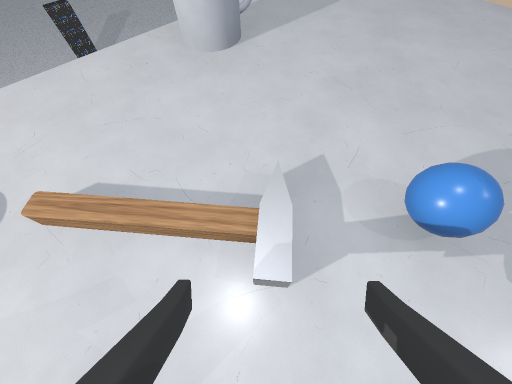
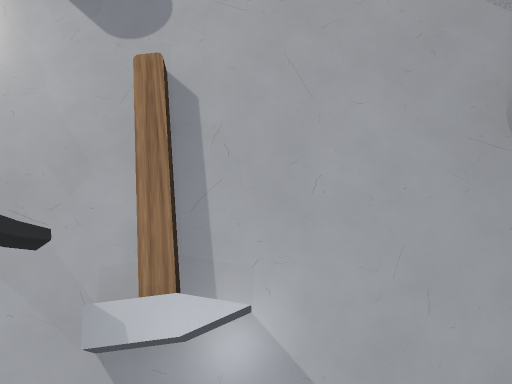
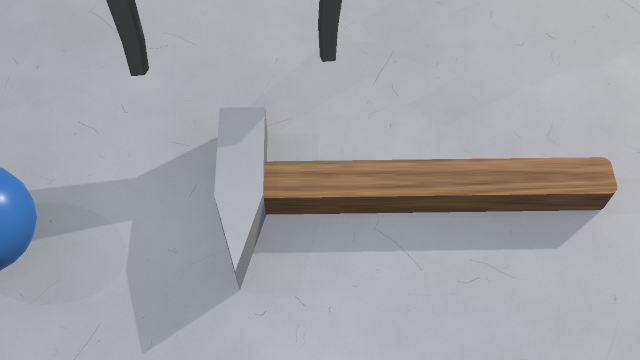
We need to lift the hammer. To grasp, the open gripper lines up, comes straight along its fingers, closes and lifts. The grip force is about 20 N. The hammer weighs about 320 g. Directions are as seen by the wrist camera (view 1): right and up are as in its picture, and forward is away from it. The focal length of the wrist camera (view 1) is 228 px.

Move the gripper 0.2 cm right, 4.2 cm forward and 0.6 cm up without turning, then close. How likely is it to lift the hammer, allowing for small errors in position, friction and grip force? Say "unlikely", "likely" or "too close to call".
likely

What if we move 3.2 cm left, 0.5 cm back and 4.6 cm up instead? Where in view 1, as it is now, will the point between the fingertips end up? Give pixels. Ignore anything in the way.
(210, 202)

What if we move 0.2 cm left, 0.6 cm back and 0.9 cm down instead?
(274, 321)
